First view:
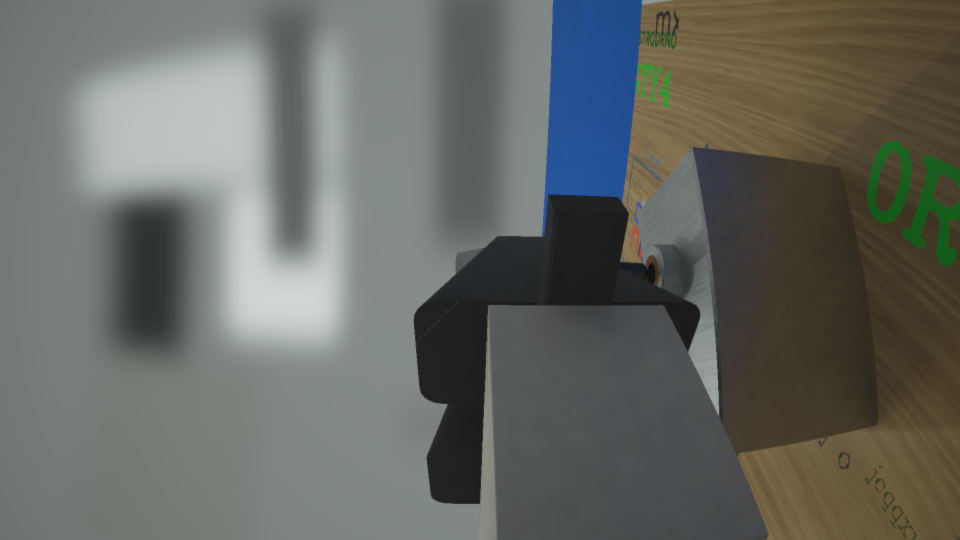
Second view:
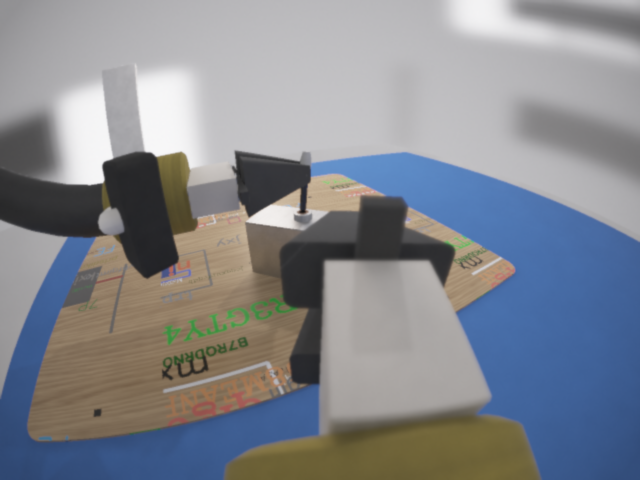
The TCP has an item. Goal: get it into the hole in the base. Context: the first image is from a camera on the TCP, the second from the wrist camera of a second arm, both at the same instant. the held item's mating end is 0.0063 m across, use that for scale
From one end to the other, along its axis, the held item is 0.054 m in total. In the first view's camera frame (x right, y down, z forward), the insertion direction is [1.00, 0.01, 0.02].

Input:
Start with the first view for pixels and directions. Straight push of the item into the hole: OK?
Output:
Not yet. Tilt the item's tail end 2° toward the bottom of the picture and 6° to the near side, pivoting on its tip. Then push it straight in.
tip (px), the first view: (645, 274)
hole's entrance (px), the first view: (651, 274)
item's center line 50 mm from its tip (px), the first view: (471, 264)
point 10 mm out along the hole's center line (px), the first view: (618, 274)
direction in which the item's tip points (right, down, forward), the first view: [0.99, 0.05, -0.09]
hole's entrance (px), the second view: (302, 211)
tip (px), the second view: (302, 210)
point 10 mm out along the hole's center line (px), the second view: (302, 201)
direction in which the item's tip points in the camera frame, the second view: [-0.08, 0.90, 0.42]
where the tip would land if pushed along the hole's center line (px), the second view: (302, 211)
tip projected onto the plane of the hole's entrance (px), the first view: (650, 274)
